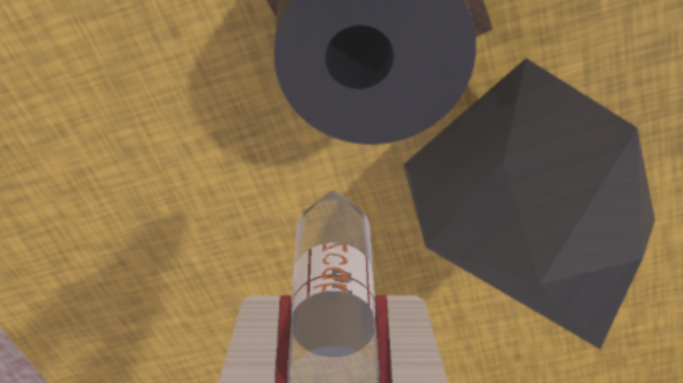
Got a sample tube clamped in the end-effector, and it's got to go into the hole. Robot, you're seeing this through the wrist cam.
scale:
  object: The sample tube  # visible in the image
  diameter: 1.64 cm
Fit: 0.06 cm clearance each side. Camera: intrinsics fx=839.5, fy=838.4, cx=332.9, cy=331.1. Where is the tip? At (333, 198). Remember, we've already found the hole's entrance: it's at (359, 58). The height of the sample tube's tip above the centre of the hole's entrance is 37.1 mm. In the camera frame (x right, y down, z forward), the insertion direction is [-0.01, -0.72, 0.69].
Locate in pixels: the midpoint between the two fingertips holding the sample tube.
(333, 303)
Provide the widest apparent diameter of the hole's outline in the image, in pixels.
69 px
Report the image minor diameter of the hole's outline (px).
64 px
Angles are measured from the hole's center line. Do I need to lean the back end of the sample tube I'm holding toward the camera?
No.
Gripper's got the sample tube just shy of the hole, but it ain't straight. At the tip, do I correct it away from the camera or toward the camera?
Toward
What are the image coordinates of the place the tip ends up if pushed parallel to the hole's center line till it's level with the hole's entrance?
(331, 113)
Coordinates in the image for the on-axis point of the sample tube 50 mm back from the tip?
(333, 330)
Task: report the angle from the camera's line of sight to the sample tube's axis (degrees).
30°
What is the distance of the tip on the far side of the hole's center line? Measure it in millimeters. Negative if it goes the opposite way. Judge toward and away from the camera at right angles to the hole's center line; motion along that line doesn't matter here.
15.6
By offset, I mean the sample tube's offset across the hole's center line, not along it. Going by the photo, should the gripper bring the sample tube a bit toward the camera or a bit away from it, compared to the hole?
A bit toward the camera, 15.6 mm.
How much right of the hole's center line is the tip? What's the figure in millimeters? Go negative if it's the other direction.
-7.8
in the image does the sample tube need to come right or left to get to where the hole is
right
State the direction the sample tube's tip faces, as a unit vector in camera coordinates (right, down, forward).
[0.00, -0.63, 0.78]
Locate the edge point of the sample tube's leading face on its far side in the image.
(333, 205)
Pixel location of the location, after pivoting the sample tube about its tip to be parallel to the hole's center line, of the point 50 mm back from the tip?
(336, 353)
